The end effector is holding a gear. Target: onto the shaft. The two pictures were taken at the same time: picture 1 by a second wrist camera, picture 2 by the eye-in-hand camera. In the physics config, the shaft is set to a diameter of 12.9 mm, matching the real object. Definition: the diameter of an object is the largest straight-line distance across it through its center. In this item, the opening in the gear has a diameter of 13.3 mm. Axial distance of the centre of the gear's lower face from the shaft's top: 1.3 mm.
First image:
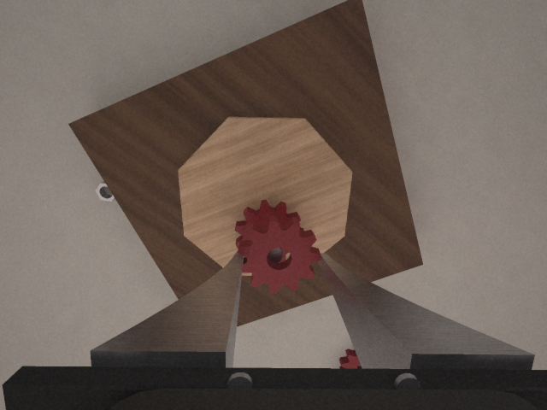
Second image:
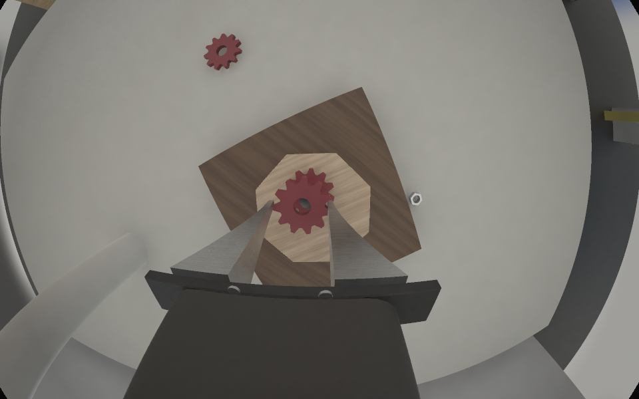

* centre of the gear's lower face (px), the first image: [278, 252]
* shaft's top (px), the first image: [271, 255]
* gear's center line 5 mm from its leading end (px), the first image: [278, 256]
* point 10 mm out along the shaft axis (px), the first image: [271, 265]
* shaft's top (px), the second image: [307, 200]
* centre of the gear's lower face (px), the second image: [302, 204]
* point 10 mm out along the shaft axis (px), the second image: [307, 203]
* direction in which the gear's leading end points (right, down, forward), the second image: [0.01, -0.23, 0.97]
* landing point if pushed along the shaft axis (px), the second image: [302, 203]
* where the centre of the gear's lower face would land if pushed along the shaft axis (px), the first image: [278, 250]
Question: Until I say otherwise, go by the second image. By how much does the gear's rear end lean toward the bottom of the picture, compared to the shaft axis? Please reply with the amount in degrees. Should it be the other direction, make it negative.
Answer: 0
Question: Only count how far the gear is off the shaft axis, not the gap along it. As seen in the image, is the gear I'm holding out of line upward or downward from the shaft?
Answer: downward
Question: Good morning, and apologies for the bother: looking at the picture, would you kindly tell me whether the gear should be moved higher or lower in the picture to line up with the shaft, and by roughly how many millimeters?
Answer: Higher, by 3 mm
